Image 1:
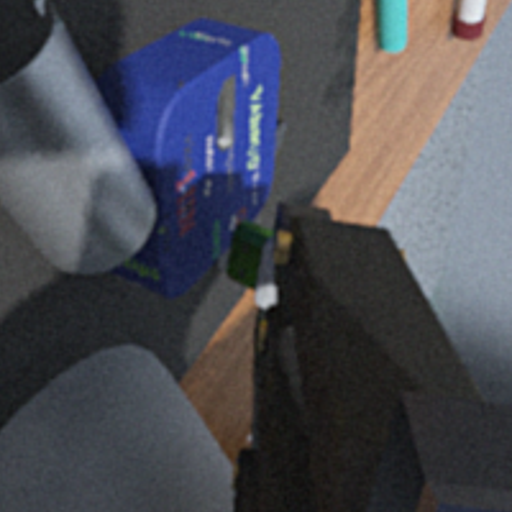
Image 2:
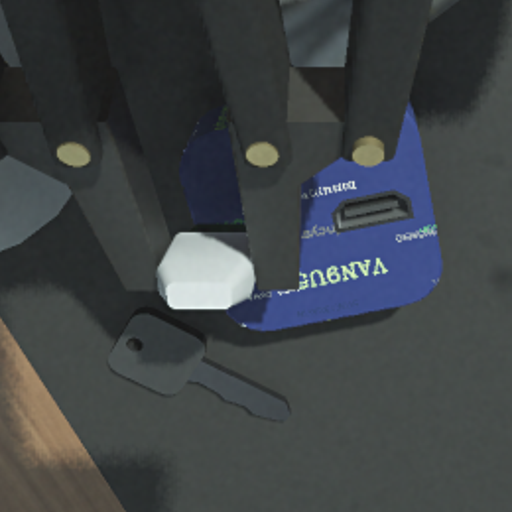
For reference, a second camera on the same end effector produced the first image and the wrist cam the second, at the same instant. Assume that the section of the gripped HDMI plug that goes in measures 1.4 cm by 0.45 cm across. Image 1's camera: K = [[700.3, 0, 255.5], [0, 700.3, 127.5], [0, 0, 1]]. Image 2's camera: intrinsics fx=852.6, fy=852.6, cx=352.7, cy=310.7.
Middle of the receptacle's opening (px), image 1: [225, 115]
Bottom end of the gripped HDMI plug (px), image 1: [233, 249]
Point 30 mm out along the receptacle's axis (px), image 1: [363, 158]
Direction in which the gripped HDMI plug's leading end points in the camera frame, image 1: [-0.82, -0.31, 0.48]
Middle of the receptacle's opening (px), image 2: [371, 210]
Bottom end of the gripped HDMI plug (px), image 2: [223, 233]
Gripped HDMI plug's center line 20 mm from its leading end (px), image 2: [208, 272]
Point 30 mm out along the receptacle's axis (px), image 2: [378, 281]
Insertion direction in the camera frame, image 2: [-0.02, -0.52, 0.86]
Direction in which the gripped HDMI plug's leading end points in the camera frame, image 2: [0.00, -0.43, 0.90]
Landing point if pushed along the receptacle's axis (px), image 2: [226, 222]
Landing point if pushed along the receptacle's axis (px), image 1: [214, 242]
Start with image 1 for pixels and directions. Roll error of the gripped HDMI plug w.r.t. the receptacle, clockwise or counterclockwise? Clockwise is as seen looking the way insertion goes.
Clockwise
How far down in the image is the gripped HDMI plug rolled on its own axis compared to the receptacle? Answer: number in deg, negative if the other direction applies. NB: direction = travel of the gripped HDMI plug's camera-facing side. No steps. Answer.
-12
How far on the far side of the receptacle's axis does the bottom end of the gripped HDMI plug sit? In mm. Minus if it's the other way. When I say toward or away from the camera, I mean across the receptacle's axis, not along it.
15
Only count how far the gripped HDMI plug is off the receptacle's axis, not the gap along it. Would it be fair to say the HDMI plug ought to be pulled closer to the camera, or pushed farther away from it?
pulled
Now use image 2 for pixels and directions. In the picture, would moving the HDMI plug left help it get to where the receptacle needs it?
No
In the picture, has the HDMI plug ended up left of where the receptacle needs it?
Yes
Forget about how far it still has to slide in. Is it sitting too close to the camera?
No
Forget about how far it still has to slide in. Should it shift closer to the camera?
Yes
